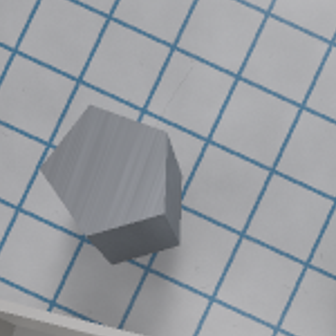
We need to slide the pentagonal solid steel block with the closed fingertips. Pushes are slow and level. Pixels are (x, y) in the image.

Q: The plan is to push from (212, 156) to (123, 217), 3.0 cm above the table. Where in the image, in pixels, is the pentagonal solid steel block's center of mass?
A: (121, 191)

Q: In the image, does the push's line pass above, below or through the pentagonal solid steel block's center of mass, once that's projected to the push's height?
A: Below it

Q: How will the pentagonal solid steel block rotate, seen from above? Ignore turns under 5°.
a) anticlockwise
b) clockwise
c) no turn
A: b
